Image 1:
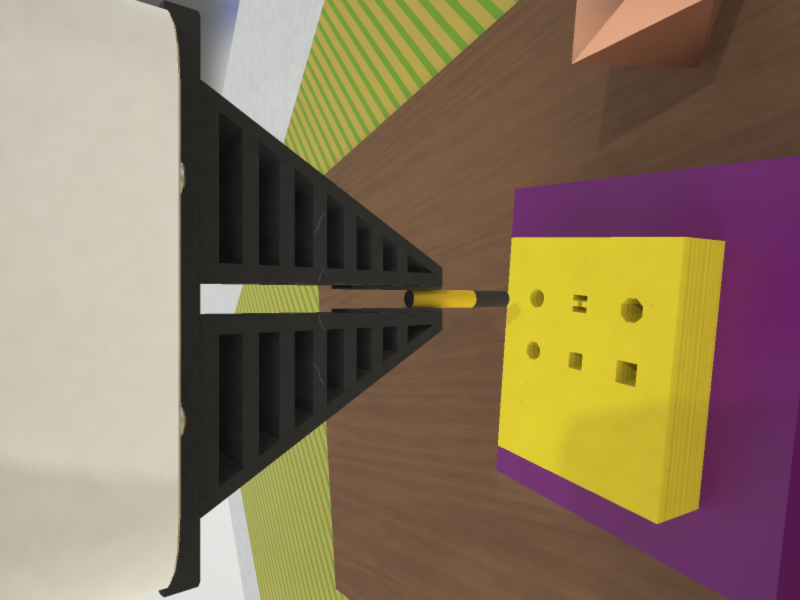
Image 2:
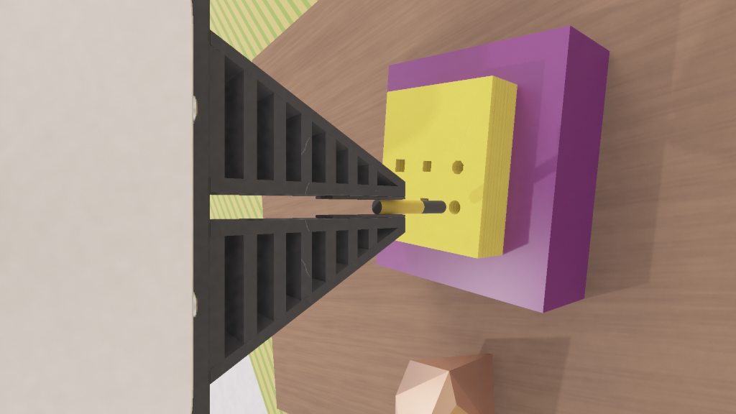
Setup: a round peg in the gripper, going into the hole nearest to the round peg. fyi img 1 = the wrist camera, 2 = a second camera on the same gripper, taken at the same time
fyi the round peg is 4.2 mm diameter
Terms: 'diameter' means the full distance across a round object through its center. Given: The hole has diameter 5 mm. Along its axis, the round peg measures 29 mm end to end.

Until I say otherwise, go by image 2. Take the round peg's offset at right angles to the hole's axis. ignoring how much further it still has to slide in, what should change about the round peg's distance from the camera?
make it farther
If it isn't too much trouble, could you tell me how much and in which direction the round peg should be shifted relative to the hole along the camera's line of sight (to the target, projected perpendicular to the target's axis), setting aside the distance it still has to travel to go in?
2 mm away from the camera
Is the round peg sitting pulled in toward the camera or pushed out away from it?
Pulled in toward the camera, 2 mm.
